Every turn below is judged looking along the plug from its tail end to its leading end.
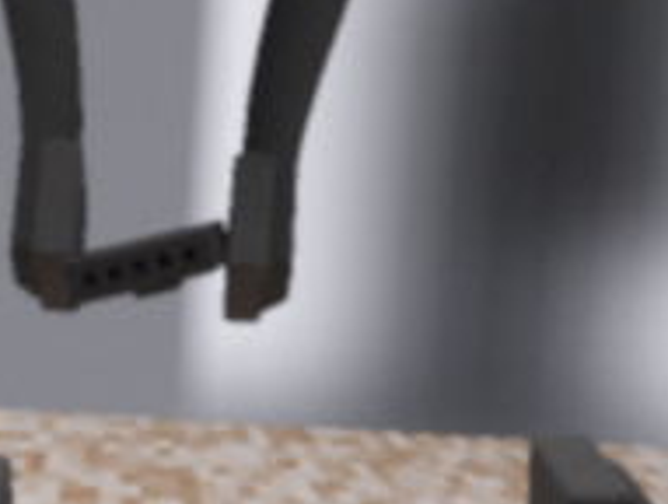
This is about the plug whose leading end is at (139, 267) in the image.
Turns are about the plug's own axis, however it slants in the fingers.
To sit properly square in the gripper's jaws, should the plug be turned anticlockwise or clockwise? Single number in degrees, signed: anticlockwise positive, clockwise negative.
17
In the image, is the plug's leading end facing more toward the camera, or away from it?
toward
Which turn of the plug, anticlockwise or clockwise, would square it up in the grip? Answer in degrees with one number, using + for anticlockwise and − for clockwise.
17
